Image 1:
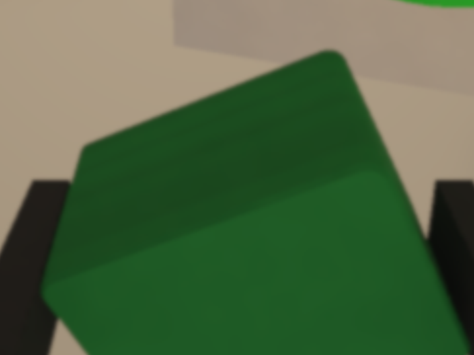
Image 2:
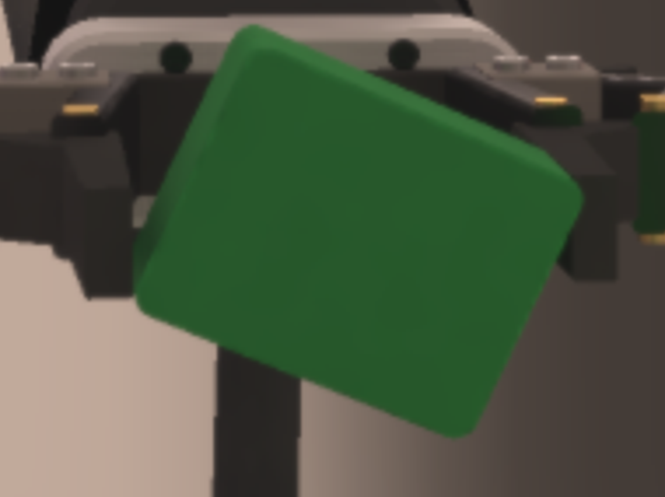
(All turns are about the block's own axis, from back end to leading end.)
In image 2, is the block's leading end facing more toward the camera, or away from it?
Toward
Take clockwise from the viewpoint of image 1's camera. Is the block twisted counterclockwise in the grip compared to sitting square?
Yes
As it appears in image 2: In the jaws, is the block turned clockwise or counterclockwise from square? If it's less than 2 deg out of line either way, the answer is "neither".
Clockwise
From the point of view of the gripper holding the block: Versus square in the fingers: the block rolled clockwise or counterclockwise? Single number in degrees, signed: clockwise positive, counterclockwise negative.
-25
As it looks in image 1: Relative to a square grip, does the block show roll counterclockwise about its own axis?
Yes
